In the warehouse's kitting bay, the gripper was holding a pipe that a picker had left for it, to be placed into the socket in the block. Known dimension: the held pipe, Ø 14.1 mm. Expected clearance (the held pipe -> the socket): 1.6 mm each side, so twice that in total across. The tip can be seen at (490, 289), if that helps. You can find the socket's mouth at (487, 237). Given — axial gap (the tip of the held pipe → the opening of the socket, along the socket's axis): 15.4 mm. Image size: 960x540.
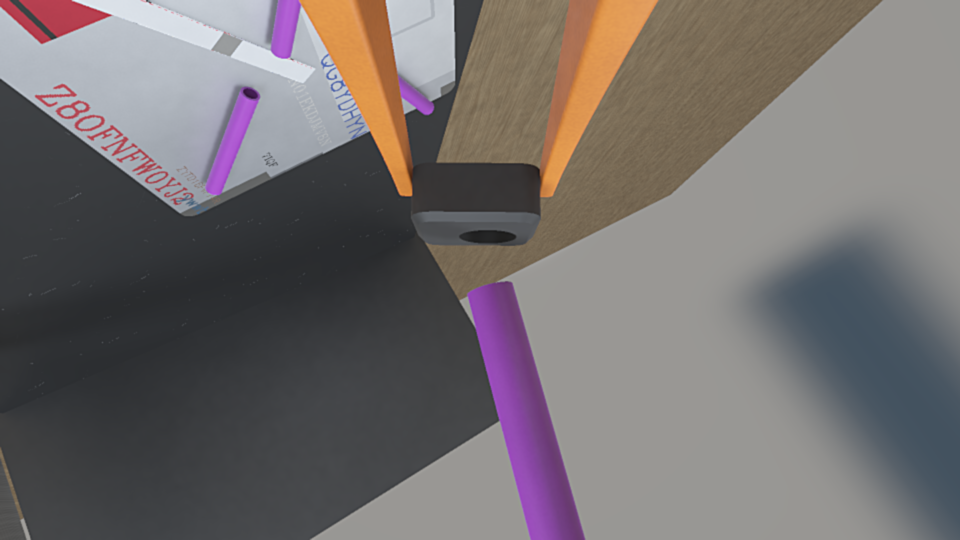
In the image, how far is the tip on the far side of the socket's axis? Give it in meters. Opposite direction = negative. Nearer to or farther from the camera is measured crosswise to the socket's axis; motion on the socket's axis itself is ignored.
0.0030

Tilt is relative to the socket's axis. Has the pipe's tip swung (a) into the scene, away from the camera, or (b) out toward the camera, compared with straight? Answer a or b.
a

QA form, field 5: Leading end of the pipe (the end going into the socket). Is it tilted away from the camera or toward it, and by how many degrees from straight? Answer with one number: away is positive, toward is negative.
5°

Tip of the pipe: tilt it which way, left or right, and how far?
15° to the right

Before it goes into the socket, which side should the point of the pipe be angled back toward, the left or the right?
It should be angled back toward the right.

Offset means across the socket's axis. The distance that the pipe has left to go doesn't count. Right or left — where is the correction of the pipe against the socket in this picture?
Left

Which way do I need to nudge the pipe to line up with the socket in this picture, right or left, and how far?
Left, 0.7 mm

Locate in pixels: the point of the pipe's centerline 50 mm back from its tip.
(536, 460)

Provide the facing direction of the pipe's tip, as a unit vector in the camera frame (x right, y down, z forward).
[-0.25, -0.93, 0.27]

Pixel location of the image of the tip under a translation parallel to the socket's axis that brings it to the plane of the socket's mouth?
(490, 239)

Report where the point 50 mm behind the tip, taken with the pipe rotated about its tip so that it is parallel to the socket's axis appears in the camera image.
(489, 464)

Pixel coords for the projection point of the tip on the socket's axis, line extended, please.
(487, 287)
